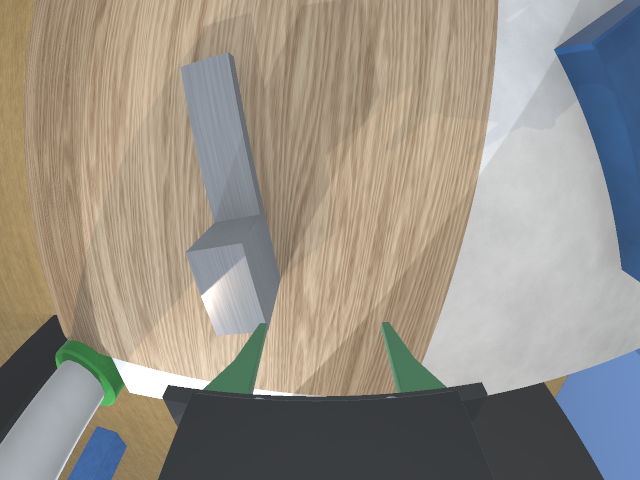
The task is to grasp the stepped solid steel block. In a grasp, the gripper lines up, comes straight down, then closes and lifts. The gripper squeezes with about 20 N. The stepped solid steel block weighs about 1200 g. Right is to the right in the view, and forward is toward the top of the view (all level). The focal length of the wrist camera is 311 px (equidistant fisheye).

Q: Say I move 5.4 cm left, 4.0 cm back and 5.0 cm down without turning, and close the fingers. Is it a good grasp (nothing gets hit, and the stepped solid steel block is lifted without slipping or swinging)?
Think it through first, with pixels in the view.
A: Open fingertips: (203, 324) and (275, 327)
Their height above the table: 4.6 cm
Way in: clear.
Between the pads: nothing. They close 0.3 cm to the side of it.
Answer: No.
